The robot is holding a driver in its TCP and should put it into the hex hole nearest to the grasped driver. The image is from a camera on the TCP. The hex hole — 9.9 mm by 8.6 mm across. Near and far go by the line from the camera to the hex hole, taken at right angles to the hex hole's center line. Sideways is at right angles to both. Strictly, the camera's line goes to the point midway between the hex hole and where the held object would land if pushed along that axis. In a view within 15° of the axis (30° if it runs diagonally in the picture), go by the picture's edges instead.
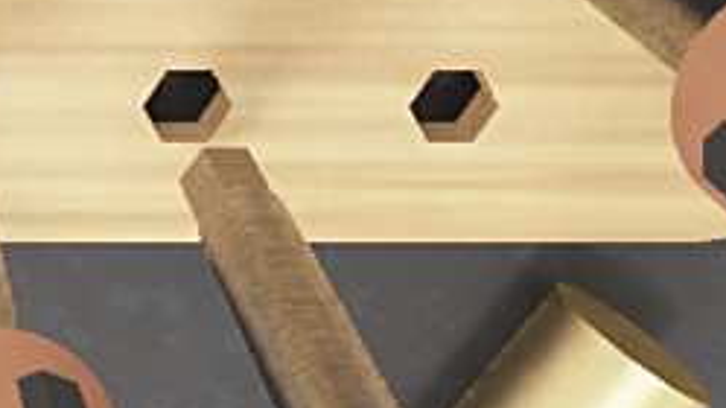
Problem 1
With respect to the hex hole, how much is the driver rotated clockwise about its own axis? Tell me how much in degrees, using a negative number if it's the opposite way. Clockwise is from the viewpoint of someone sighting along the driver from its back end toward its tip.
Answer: 1
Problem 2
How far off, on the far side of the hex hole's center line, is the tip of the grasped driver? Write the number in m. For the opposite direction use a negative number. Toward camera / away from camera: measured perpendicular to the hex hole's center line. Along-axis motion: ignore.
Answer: 0.0041
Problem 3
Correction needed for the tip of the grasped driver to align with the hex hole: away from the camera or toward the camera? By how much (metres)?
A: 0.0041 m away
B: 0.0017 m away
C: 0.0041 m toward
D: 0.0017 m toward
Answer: C
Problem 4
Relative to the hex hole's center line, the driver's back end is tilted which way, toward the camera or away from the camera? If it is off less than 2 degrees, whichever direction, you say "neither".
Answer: neither
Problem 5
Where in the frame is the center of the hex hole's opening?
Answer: [187, 106]
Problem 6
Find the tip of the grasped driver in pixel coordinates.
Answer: [220, 179]
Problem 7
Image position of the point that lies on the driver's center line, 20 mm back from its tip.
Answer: [270, 278]
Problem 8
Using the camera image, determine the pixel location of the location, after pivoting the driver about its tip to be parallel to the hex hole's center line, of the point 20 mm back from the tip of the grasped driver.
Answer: [270, 272]
